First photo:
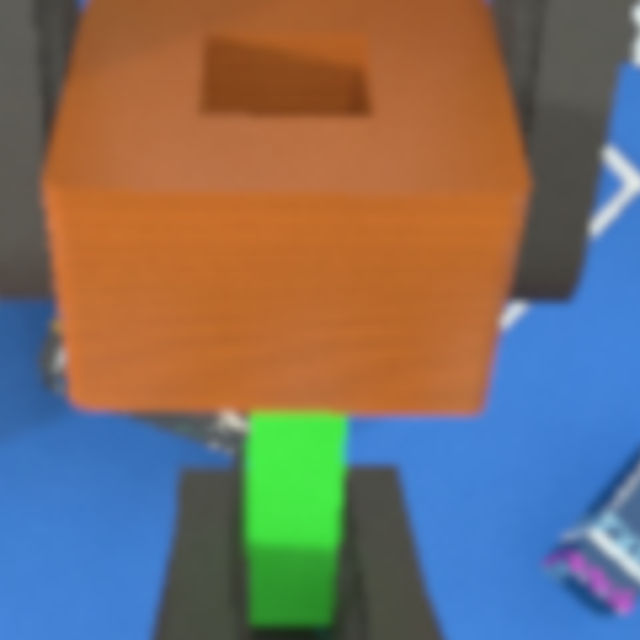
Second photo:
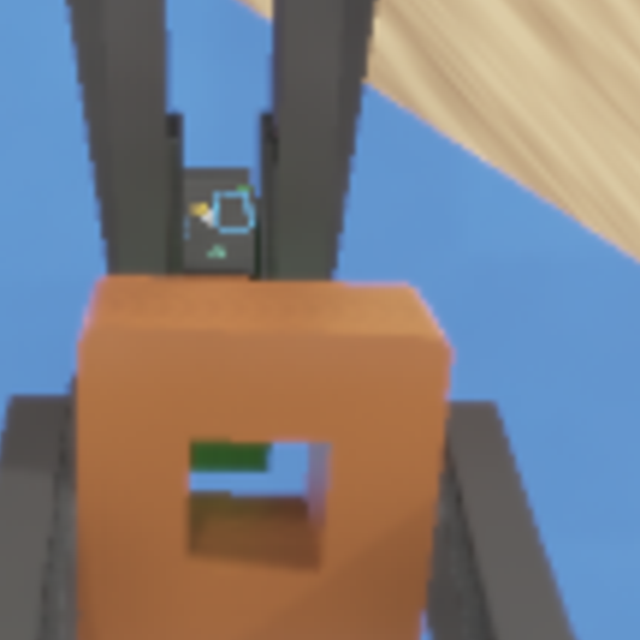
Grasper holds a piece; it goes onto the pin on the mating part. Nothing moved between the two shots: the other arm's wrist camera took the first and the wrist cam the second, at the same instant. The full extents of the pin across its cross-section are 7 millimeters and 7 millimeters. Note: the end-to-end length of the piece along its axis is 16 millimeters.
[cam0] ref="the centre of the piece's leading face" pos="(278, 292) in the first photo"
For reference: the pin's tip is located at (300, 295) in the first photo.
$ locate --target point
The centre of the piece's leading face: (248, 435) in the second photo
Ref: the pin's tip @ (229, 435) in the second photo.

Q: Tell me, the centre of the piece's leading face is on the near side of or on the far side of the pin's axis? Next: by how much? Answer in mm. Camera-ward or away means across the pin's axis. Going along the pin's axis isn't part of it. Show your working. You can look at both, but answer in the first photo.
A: The first photo: leading end at (278, 292), pin at (300, 295)
The second photo: leading end at (248, 435), pin at (229, 435)
Let g be the gap along the axis, d the offset away from the first photo's camera, and s the offset to the right in the first photo
s ≈ -1.5 mm
In the first photo it looks 0.2 mm out along the axis: 0.82 g + 0.57 d + 0.01 s = 0.2
In the second photo it looks 0.2 mm out along the axis: 0.35 g + 0.93 d - 0.14 s = 0.2
Solving: g = 0.4 mm, d = -0.1 mm
So: Near side, 0.1 mm

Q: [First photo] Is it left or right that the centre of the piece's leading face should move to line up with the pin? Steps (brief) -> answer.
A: Leading end at (278, 292), pin at (300, 295)
Gap along the axis ≈ 0.4 mm
Pushed straight on, it lands at (278, 296)
Its miss has a component of 22.2 px left
Scale that way ≈ 14.5 px/mm
Offset = 22.2 / 14.5 = 1.5 mm
So: Right
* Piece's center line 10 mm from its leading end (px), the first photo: (283, 158)
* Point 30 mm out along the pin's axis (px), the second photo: (245, 600)
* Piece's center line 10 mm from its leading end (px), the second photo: (253, 479)
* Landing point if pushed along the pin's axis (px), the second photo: (248, 434)
